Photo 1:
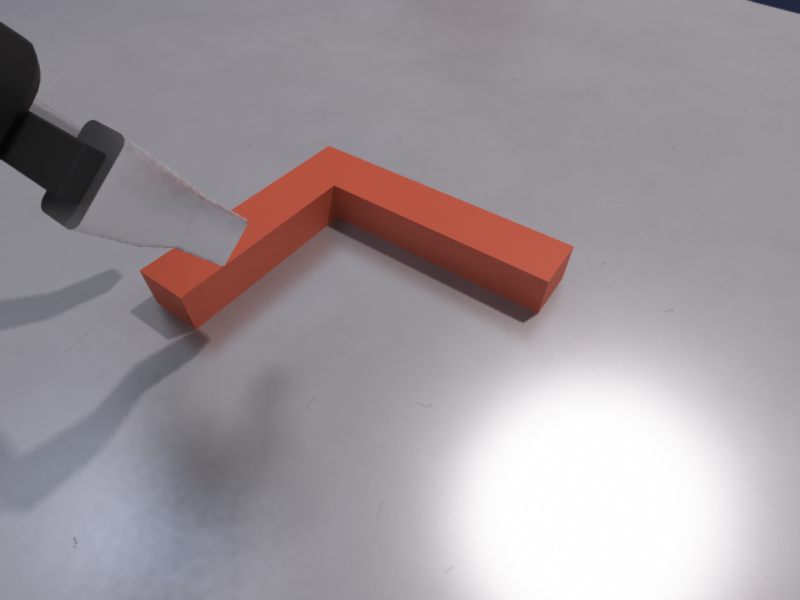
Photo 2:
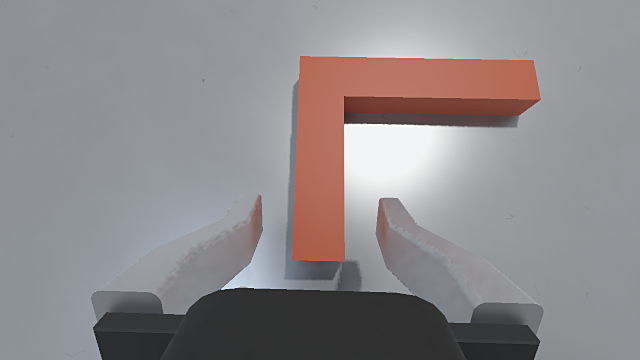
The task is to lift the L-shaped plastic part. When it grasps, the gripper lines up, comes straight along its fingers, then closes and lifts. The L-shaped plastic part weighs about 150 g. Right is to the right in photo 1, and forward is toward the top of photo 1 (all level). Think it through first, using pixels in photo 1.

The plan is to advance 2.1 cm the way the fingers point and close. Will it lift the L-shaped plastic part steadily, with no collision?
Open fingertips: (173, 204) and (251, 249)
Their height above the table: 3.4 cm
Way in: clear.
Between the pads: nothing. They close 0.6 cm short of it.
Answer: No
